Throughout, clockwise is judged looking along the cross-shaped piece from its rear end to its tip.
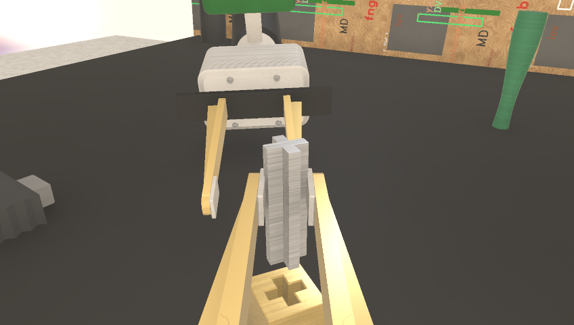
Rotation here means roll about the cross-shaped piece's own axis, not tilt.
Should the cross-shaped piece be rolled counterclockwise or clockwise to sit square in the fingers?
Clockwise
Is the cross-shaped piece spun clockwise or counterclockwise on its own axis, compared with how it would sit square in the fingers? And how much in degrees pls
Counterclockwise, 23°
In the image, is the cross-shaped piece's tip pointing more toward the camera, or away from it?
Away
